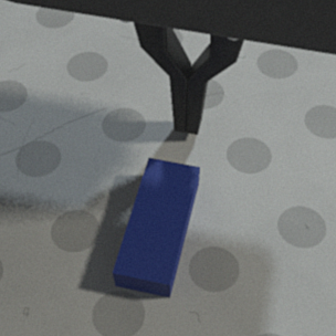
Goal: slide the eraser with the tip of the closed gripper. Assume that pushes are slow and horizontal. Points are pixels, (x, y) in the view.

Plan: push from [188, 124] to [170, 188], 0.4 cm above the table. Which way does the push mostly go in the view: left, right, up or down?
down

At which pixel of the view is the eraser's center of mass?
[158, 225]

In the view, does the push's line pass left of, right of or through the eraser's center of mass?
Through it

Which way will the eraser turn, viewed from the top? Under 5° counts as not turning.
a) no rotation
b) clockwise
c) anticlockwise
a
